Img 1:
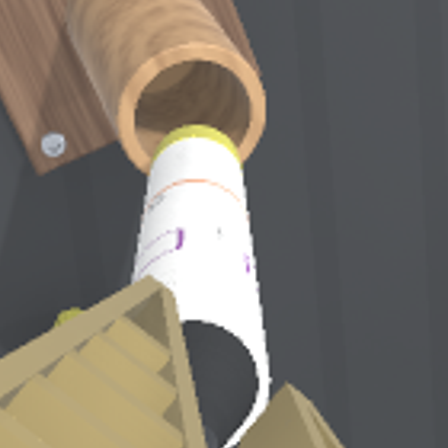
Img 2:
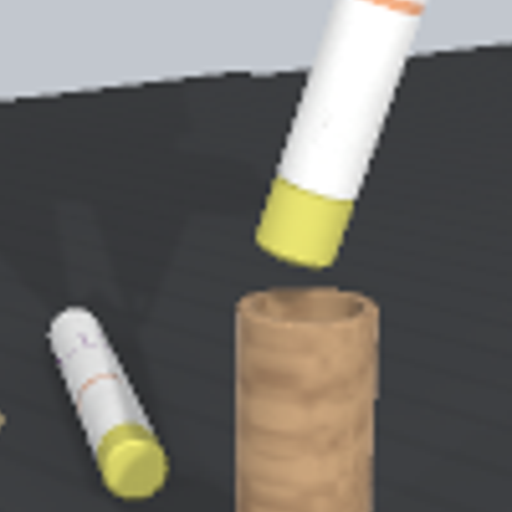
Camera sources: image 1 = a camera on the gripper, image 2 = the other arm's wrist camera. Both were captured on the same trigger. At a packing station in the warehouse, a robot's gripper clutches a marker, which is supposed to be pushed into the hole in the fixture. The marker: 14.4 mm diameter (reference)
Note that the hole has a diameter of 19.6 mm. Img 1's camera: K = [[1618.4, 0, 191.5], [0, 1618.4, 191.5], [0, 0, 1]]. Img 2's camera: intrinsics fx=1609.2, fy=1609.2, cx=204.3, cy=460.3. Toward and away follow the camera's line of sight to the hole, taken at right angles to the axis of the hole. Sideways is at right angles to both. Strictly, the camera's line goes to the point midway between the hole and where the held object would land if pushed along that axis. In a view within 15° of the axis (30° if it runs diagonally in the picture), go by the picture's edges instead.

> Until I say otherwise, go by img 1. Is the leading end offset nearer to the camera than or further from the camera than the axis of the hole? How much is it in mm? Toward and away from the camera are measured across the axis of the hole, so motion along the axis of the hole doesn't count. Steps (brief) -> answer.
Img 1: leading end at x=196, y=168, hole at x=192, y=117
Img 2: leading end at x=292, y=254, hole at x=307, y=305
Let g be the gap along the axis, d the offset away from img 1's camera, and s the offset to the right in img 1
s ≈ -3.8 mm
In img 1 it looks 7.3 mm out along the axis: 0.41 g + 0.91 d + 0.02 s = 7.3
In img 2 it looks 9.0 mm out along the axis: 0.96 g + 0.09 d - 0.25 s = 9.0
Solving: g = 8.0 mm, d = 4.5 mm
So: 4.5 mm further

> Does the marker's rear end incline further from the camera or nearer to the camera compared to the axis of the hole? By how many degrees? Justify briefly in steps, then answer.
Leading end at x=196, y=168
50 mm back along its center line: x=195, y=240
If it were straight, that would be at x=278, y=312
The difference has a component of 94.9 px nearer to the camera
At about 6.67 px/mm, that's 94.9 / 6.67 = 14.2 mm
Its rear end leans asin(14.2 / 50) = 16° that way, so its leading end points further from the camera
So: 16° nearer

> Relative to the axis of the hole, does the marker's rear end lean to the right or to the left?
left

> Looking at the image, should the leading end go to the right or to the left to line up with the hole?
right

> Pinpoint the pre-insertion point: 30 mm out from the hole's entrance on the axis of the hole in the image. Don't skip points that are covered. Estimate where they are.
x=236, y=188

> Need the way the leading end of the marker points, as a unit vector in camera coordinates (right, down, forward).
[0.01, -0.20, 0.98]

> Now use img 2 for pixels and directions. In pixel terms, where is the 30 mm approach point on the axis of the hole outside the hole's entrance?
x=312, y=132

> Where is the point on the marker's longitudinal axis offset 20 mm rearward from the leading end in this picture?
x=330, y=146

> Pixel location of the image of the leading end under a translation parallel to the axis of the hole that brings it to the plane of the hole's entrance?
x=291, y=297

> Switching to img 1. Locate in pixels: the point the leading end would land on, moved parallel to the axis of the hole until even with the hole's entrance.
x=185, y=150
